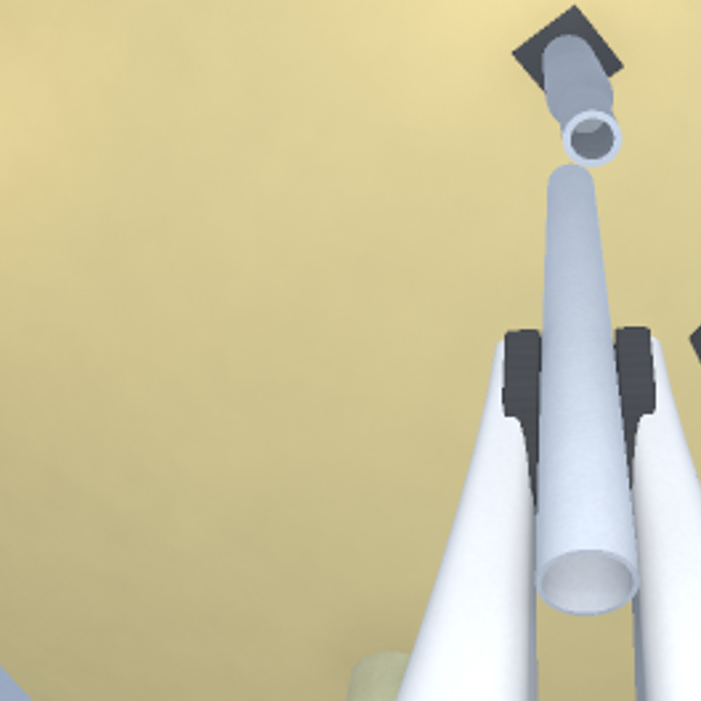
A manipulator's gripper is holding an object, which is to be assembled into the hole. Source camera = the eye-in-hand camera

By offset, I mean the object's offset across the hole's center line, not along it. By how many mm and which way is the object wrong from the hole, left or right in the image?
8 mm left
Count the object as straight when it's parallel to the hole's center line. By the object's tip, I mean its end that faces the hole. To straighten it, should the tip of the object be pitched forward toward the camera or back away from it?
The tip should be pitched back away from the camera.
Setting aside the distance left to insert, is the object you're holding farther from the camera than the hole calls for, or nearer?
Farther
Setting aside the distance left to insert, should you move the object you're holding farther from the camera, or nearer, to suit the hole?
Nearer
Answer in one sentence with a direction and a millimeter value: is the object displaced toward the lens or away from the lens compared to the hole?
It is displaced 3 mm away from the lens.
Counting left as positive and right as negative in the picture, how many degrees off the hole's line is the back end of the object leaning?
2°
